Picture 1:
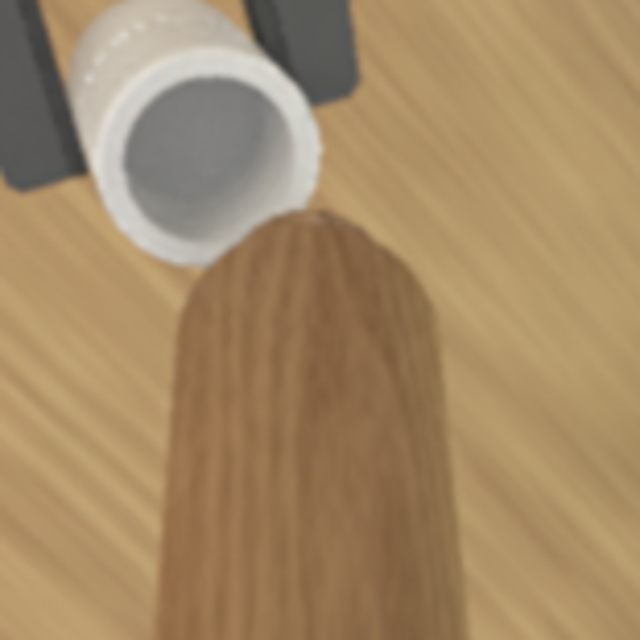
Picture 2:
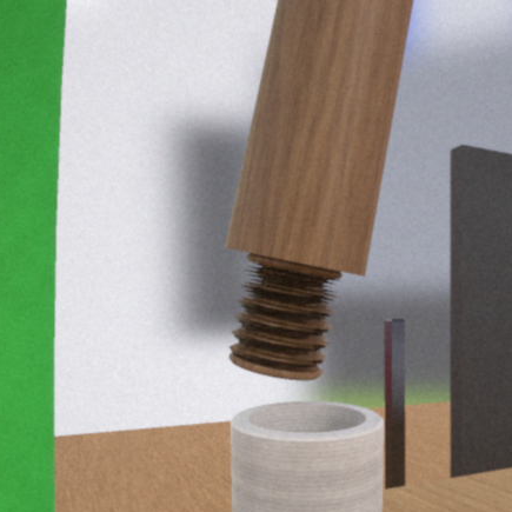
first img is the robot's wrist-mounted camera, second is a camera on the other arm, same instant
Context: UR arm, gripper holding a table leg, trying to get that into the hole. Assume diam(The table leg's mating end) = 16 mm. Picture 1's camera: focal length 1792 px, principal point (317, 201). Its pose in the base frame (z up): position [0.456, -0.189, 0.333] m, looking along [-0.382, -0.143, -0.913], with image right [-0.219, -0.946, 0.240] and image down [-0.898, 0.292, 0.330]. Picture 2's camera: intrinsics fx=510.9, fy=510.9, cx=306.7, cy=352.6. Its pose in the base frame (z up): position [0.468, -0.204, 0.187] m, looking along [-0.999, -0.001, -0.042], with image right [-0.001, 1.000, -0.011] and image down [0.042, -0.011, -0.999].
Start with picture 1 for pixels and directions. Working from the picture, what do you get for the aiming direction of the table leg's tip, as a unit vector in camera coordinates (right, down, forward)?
[-0.01, -0.27, 0.96]
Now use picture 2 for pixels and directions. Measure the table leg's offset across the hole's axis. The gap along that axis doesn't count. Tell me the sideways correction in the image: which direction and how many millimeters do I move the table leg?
Right, 4.9 mm
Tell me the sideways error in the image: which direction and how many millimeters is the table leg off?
Left, 4.9 mm
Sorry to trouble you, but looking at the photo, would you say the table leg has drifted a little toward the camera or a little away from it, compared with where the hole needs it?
away
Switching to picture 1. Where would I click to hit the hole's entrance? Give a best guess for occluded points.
(210, 160)
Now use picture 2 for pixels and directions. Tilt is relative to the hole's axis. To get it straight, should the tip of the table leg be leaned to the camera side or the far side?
Lean it 3° to the camera side.
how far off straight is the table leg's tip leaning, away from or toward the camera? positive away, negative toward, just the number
+3°
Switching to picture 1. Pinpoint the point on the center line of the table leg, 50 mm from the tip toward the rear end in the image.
(309, 517)
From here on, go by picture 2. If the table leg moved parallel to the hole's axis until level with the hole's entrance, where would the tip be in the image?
(275, 397)
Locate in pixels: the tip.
(274, 367)
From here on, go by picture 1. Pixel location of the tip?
(307, 284)
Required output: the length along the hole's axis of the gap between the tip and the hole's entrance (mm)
5.0 mm
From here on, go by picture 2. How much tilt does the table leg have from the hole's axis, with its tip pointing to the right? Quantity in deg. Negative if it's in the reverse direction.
-11
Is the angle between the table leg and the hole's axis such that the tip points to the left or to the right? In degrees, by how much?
left, 11 degrees
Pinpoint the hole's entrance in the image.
(307, 416)
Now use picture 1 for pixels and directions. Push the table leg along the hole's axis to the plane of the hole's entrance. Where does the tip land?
(297, 269)
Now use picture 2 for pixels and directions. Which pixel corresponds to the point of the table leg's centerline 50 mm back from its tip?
(338, 42)
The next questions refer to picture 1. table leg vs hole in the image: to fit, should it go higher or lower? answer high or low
high
